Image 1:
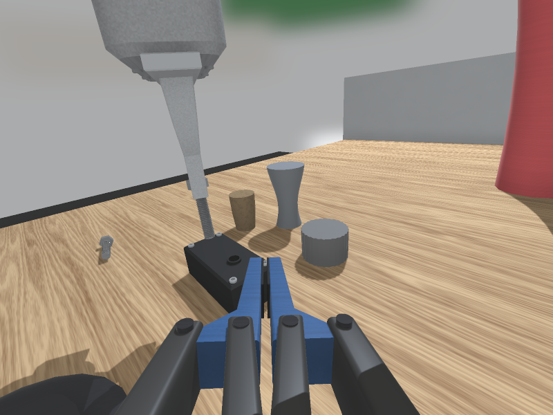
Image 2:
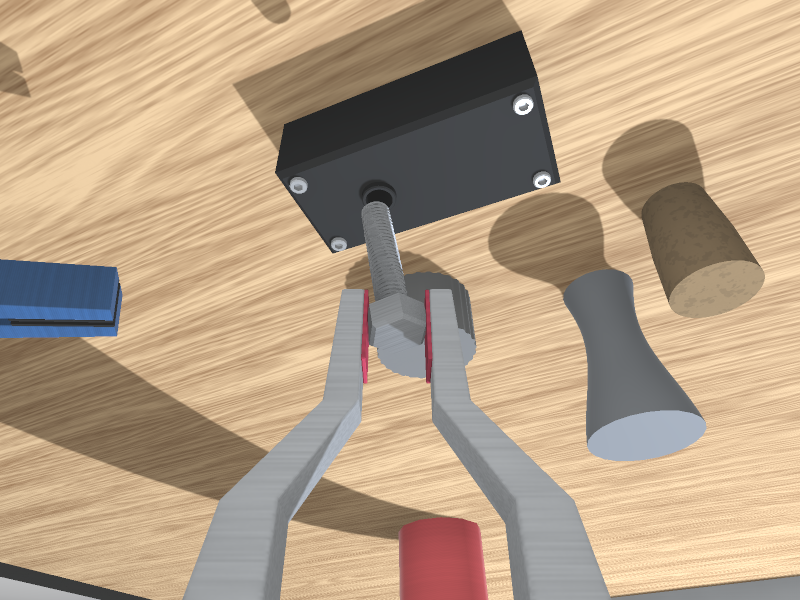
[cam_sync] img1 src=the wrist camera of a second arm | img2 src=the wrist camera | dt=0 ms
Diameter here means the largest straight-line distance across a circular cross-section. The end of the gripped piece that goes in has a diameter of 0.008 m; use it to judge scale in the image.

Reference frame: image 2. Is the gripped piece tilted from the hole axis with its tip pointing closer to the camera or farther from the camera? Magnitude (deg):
2.2 degrees farther
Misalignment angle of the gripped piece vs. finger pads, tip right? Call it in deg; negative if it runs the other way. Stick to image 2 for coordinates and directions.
-8.4
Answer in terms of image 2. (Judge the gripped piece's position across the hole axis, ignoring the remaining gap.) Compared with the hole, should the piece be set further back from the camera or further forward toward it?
Further back
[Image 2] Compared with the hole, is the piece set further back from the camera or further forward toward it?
Further forward
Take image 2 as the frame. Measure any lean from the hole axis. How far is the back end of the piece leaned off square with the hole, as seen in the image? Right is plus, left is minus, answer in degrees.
7.1°
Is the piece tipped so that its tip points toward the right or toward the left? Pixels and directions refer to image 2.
Its tip points toward the left.
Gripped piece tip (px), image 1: (209, 237)
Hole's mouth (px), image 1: (234, 258)
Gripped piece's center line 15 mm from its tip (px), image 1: (205, 217)
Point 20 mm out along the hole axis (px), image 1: (230, 235)
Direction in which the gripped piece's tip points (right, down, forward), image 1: [0.15, 0.95, 0.26]
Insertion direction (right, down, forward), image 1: [0.07, 0.93, 0.36]
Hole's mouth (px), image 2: (379, 200)
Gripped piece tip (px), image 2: (375, 212)
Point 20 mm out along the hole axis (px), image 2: (379, 244)
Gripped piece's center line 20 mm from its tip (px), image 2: (385, 263)
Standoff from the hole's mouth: 22.6 mm
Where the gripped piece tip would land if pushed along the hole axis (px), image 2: (375, 161)
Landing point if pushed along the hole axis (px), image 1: (214, 263)
